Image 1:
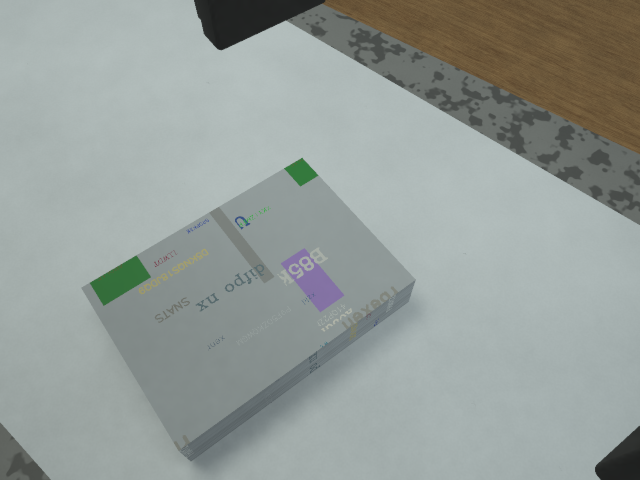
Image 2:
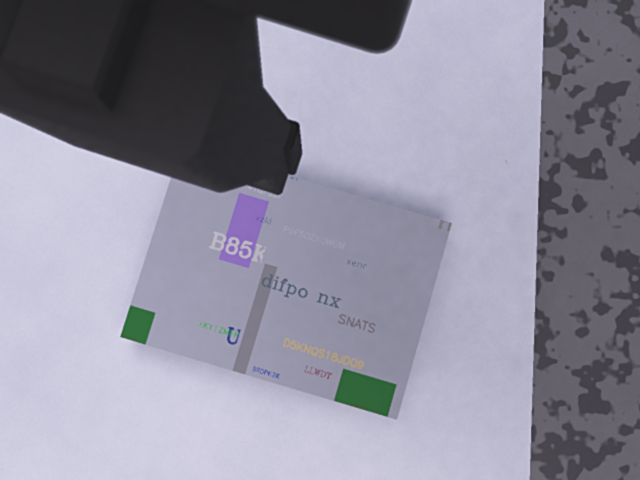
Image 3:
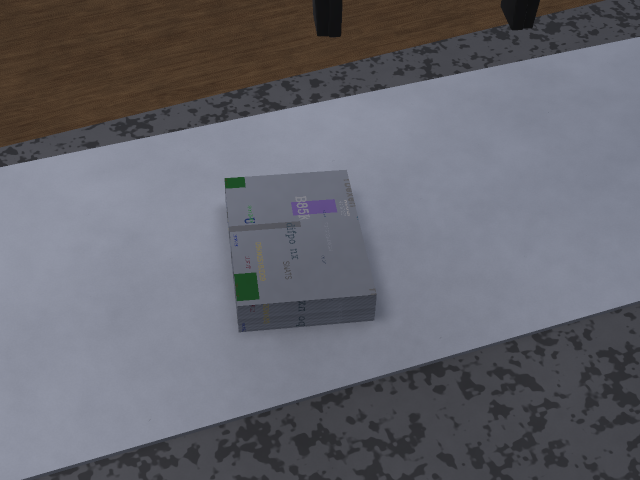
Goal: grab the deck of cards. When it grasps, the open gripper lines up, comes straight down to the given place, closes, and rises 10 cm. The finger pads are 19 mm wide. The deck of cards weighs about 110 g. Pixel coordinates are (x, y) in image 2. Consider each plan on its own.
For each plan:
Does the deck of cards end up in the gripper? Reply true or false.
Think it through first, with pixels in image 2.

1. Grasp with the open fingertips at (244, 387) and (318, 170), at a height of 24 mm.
Way in: clear.
Between the pads: nothing. They close 4 mm short of it.
Answer: false

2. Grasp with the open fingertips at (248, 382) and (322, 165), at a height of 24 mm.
Way in: clear.
Between the pads: nothing. They close 4 mm short of it.
Answer: false

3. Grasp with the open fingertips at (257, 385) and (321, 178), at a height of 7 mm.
Way in: clear.
The fingers overlap it by 13 mm from their tips.
Width at the pads: 69 mm
Once gripped, the pads press on it head-on.
Weight: about 110 g
Center of mass: (288, 281), 0 mm horizontally from the middle of where it's gripped
The pads can hold that.
Answer: true

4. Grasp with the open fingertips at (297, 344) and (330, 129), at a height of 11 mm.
Way in: a finger hits the deck of cards at (323, 364).
Answer: false

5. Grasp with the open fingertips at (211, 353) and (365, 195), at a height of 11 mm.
Way in: a finger hits the deck of cards at (379, 202).
Answer: false
